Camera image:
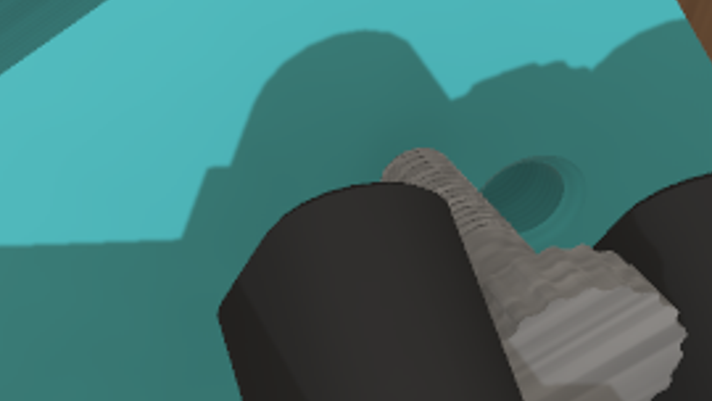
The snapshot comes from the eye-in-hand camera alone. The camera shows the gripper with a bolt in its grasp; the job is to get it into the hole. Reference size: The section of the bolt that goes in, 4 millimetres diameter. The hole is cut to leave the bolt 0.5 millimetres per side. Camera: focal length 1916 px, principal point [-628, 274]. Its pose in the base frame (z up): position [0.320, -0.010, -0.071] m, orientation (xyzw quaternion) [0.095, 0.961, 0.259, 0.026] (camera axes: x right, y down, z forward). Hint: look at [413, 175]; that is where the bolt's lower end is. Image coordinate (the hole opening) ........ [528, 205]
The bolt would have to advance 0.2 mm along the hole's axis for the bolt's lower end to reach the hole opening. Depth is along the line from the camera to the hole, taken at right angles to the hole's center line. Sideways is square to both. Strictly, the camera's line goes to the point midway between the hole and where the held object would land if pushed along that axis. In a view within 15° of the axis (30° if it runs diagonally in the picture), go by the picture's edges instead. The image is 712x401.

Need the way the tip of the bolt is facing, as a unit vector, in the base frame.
[-0.02, -0.04, -1.00]

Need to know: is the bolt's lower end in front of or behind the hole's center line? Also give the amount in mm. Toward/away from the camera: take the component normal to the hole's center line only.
In front, 7.2 mm

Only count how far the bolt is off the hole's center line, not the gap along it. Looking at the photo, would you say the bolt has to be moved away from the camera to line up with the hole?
Yes

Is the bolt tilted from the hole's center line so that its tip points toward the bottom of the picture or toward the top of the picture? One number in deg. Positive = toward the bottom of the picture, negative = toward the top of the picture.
-2

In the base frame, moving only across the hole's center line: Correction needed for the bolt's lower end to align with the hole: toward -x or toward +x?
-x

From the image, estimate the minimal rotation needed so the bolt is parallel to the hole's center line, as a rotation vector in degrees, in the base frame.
[2, -1, 0]

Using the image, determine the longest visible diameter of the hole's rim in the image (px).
92 px

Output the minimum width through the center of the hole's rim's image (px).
65 px

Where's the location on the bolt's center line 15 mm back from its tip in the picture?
[540, 316]

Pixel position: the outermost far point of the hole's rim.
[552, 228]

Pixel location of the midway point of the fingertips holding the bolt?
[496, 252]

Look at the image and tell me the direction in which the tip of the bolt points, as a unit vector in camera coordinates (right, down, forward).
[0.02, -0.54, 0.84]

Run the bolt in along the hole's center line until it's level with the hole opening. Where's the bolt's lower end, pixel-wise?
[411, 173]

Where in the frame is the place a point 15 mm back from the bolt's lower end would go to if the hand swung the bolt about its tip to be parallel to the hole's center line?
[548, 306]

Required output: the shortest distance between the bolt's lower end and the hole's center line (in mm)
7.8 mm
